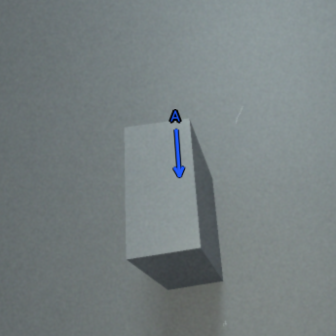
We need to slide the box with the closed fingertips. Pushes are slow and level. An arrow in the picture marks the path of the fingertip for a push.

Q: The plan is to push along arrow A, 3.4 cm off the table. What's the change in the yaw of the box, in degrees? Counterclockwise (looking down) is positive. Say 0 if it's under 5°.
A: 0
